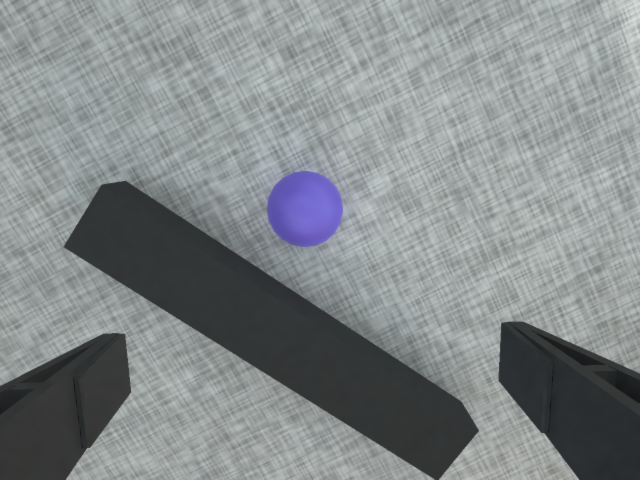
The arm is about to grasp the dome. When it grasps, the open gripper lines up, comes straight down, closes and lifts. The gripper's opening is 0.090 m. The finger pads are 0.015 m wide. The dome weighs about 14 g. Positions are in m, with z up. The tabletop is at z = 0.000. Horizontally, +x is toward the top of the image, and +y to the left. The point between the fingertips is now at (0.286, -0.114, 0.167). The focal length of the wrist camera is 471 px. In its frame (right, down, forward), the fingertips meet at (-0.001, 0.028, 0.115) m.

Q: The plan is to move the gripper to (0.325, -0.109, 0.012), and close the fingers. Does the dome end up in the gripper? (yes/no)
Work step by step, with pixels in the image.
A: Open fingertips: (219, 170) and (383, 166)
Their height above the table: 0.012 m
Way in: clear.
The fingers overlap it by 0.003 m from their tips.
They only catch its edge, so the first finger pushes it aside.
Answer: no

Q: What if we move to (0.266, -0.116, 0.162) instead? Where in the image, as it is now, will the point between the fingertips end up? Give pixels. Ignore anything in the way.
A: (319, 421)

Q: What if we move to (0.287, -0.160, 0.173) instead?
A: (509, 362)

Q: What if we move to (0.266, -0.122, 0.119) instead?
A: (334, 350)

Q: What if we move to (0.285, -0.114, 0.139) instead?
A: (314, 318)

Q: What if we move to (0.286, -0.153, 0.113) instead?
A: (421, 291)

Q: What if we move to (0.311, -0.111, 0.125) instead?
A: (301, 226)

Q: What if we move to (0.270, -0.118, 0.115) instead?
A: (323, 335)

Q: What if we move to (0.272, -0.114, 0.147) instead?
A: (314, 372)
